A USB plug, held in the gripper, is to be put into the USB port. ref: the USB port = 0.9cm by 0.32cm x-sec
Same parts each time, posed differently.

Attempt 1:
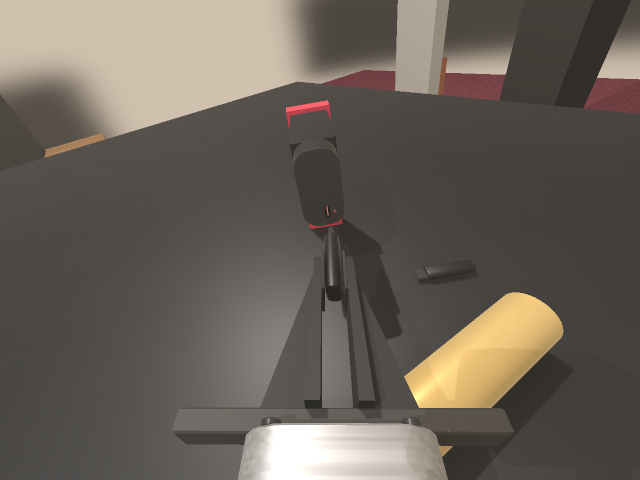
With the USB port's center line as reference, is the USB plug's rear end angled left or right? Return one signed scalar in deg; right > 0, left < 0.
-5

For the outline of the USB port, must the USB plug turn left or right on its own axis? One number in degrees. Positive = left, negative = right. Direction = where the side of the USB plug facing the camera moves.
-3

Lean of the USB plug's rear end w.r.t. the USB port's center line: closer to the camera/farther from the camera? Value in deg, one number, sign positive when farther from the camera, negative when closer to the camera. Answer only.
0

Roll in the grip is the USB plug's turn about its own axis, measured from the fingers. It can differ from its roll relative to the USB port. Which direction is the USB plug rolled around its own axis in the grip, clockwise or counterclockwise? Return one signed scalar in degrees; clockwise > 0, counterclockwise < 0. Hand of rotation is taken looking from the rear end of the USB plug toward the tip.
-9

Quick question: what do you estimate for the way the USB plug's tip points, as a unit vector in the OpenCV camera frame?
[0.01, -0.64, 0.76]

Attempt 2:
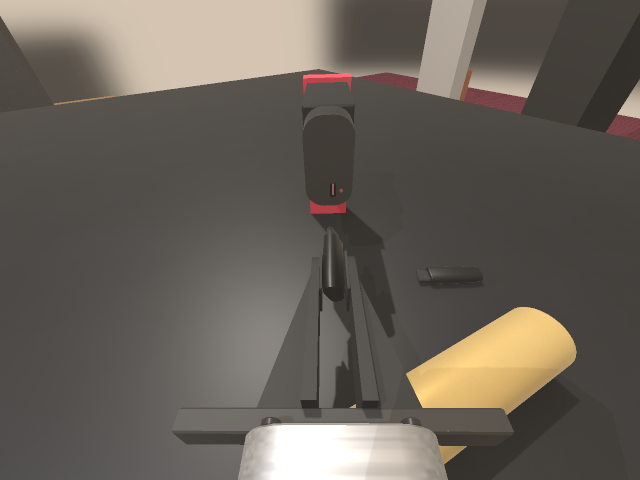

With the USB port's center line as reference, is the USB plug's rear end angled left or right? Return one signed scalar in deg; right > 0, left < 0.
-1

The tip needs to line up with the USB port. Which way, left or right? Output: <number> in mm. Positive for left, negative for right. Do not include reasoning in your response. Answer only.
-1.0

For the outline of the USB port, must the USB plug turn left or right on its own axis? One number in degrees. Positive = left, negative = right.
-31

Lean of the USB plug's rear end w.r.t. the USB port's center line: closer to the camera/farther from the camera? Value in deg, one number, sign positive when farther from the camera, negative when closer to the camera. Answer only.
2

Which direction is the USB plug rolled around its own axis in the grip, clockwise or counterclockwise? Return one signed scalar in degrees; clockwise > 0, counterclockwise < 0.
-31

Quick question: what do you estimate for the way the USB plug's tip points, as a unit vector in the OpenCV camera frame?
[0.03, -0.67, 0.74]

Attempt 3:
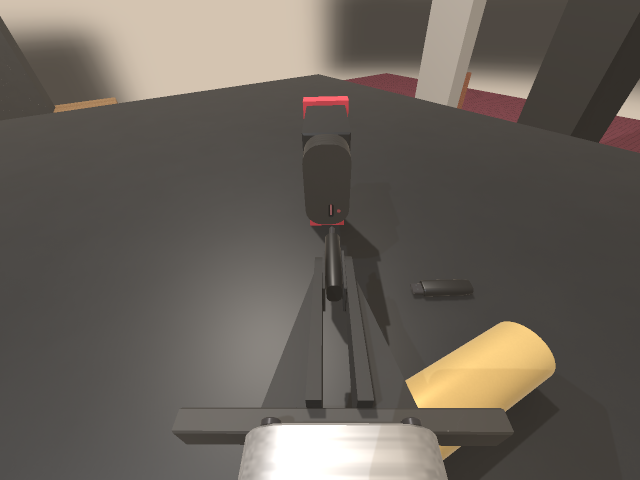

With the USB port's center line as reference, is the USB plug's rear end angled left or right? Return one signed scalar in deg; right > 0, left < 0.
0

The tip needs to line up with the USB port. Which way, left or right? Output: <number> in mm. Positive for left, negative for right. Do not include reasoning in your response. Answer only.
0.0

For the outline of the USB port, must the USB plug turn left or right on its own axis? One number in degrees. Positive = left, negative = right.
0

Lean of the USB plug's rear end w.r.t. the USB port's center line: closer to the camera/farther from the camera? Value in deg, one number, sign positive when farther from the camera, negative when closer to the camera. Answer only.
0

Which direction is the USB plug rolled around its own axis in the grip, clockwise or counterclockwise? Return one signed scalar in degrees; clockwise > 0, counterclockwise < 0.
0

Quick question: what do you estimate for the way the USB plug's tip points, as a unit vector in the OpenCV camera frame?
[0.01, -0.64, 0.76]

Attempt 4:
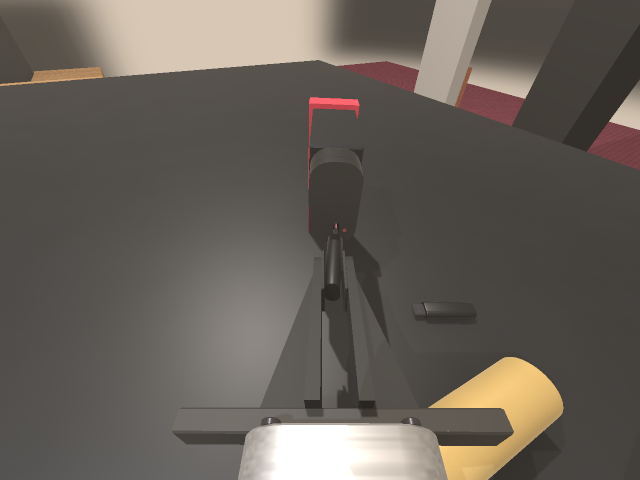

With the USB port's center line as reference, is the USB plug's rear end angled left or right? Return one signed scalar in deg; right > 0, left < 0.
-3

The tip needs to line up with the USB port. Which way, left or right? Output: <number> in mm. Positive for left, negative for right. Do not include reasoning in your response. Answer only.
-0.3

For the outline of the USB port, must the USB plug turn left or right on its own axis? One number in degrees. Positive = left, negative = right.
-4

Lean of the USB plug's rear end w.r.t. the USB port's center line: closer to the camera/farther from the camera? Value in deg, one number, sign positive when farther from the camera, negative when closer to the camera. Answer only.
-5

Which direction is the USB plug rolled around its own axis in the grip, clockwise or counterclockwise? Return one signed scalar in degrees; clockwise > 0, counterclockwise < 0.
0

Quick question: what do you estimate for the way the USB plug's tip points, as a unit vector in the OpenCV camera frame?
[0.08, -0.61, 0.79]

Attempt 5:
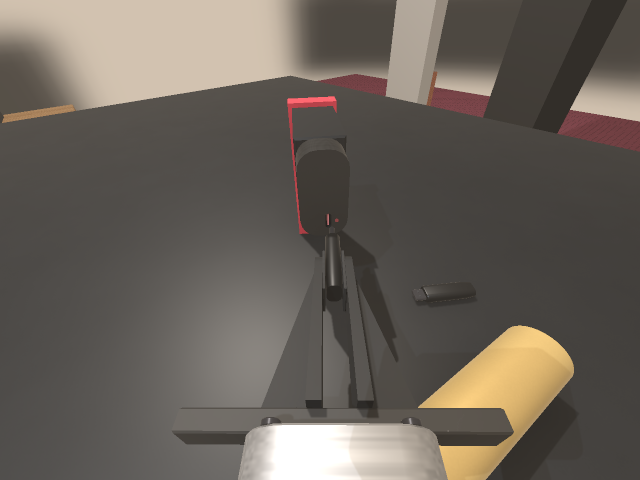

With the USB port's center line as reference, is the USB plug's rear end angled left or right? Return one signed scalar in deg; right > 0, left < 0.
-6

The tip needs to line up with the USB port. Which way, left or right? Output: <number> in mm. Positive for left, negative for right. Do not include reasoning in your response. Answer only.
0.6

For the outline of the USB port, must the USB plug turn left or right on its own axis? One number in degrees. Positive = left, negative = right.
0

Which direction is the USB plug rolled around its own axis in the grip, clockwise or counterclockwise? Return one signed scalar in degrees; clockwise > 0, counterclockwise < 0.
0

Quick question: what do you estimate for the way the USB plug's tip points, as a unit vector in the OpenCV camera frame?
[0.01, -0.64, 0.76]

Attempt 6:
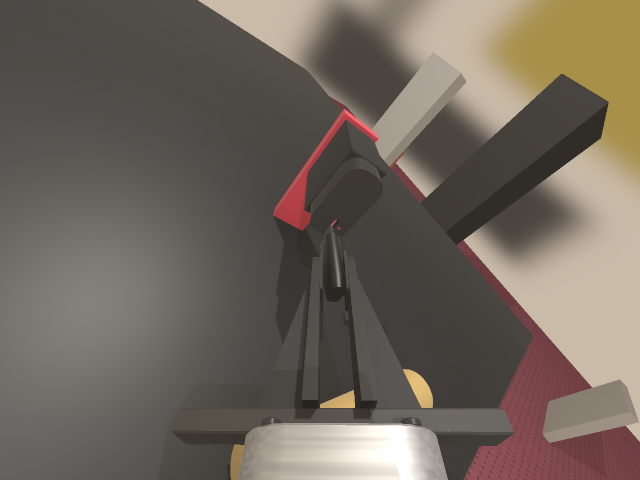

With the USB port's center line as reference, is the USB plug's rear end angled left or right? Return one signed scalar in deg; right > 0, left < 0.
3

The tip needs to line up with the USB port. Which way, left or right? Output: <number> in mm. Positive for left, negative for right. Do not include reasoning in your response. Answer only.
-2.7

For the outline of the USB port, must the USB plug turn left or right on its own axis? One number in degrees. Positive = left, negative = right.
-14

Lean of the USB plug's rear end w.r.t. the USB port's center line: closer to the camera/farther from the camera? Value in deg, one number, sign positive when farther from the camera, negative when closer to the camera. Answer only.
3

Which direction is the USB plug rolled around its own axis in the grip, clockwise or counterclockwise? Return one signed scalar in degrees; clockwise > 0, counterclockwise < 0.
22

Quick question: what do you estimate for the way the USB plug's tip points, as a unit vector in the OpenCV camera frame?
[-0.05, -0.67, 0.74]

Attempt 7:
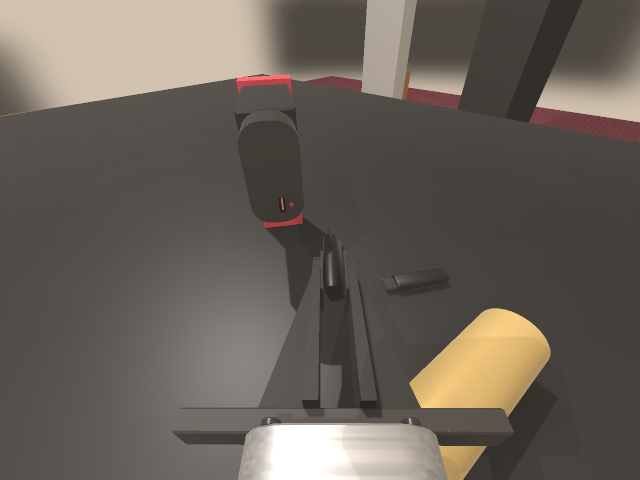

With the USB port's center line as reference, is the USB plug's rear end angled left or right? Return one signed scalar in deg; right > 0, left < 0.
-10

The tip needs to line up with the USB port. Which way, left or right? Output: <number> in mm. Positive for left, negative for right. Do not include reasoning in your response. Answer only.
20.9

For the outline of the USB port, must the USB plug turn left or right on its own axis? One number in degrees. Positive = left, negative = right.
-22

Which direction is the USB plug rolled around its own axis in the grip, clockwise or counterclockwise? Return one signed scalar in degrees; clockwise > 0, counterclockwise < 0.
-22

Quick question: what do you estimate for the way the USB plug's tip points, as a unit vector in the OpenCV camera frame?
[0.01, -0.64, 0.76]

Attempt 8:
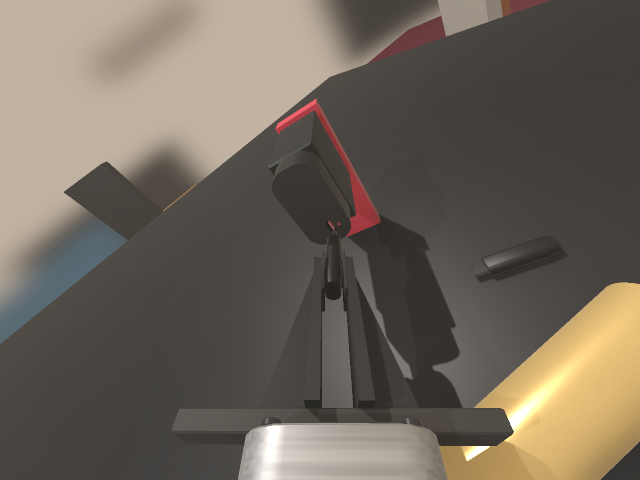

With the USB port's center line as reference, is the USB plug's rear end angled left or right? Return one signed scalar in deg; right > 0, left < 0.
-3

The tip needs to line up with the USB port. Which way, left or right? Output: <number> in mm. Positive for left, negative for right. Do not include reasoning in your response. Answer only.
1.6

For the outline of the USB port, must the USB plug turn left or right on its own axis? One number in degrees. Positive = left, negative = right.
23

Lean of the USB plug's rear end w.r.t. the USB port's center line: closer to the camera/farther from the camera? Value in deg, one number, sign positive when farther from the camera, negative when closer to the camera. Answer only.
-5

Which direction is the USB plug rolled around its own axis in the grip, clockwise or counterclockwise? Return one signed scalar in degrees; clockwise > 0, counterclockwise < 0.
-5

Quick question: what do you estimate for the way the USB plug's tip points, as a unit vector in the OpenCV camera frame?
[0.07, -0.57, 0.82]
